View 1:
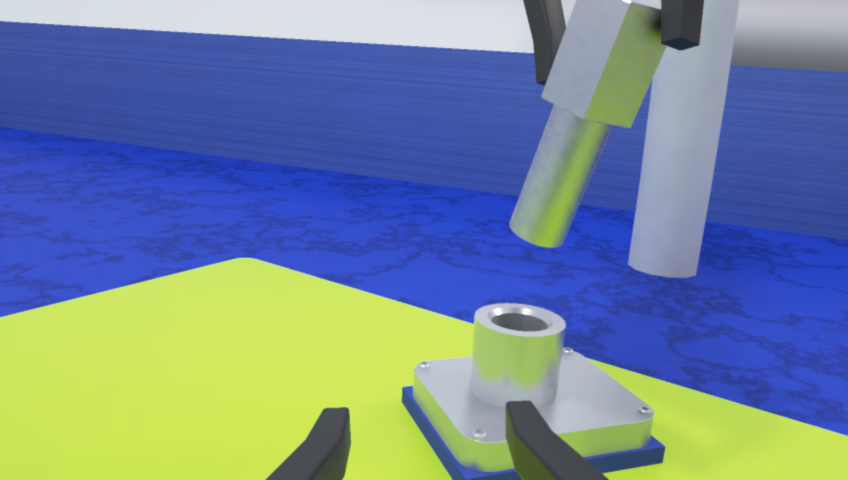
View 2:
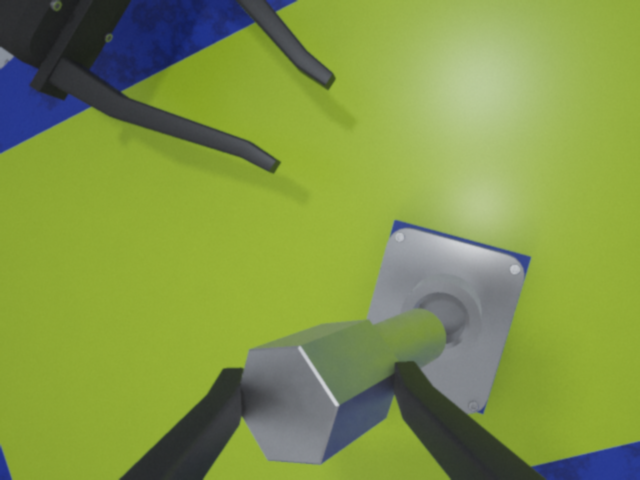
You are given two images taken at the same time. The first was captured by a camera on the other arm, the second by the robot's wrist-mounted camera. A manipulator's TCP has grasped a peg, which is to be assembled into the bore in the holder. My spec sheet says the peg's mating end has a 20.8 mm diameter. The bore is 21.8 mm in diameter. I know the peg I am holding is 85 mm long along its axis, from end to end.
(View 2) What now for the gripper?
Swing the peg's rear end 18.4° right, pivoting on its tip. Shift the peg 5 mm right and 1 mm down in the image. Then guide it straight in.

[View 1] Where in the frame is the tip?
(536, 232)

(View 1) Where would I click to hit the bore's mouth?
(519, 318)

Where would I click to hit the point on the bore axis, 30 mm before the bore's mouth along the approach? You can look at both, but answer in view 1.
(528, 244)

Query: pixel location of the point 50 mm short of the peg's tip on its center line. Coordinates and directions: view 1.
(588, 103)

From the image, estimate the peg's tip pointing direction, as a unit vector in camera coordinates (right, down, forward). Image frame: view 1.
[-0.26, 0.83, 0.49]

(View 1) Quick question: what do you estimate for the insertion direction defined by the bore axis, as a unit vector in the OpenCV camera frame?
[-0.06, 0.96, 0.27]

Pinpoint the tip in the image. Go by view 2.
(420, 335)

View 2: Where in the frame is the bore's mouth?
(439, 320)

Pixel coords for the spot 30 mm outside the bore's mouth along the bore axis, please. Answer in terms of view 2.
(434, 335)

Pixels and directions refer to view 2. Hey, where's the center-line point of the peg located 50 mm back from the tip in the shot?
(352, 369)

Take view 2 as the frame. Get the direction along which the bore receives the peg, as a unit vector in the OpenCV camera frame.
[0.27, -0.06, 0.96]

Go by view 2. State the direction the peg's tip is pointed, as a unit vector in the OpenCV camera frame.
[0.56, -0.07, 0.82]

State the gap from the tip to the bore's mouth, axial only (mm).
36 mm

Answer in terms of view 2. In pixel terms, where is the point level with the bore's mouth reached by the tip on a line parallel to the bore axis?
(428, 317)

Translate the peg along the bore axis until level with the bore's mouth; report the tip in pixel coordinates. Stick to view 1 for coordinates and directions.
(526, 323)
